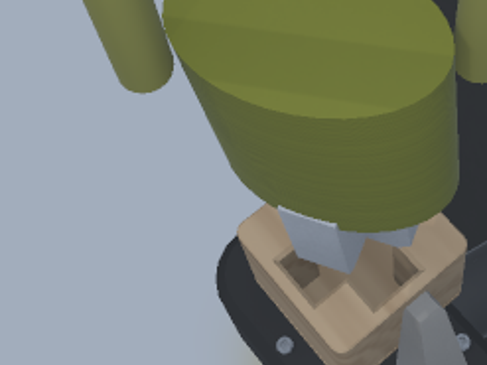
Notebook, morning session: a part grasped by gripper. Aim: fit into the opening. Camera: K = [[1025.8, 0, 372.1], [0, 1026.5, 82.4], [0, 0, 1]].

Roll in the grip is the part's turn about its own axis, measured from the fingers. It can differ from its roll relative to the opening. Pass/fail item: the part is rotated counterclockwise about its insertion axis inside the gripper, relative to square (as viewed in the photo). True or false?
False

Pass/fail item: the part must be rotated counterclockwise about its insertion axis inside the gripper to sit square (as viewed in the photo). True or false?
True

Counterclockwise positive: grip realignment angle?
+22.6°

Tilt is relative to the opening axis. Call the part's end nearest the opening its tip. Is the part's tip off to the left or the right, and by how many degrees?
The right, 3.0°

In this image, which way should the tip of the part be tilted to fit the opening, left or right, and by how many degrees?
Left, 3.0 degrees

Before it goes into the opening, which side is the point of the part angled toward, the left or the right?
It's angled toward the right.

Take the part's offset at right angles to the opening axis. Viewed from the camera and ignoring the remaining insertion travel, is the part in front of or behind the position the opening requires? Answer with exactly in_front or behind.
in_front

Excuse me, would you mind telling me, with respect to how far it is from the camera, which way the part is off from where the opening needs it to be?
Too near the camera

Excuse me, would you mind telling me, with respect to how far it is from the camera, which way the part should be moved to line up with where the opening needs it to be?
Farther from the camera

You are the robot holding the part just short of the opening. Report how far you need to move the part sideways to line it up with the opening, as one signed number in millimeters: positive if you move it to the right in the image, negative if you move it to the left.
-1 mm

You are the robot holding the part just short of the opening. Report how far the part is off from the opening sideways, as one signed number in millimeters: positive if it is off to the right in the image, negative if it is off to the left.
+1 mm

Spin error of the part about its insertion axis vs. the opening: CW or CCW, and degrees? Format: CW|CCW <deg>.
CCW 28.9

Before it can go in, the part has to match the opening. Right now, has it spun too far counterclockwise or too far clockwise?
counterclockwise
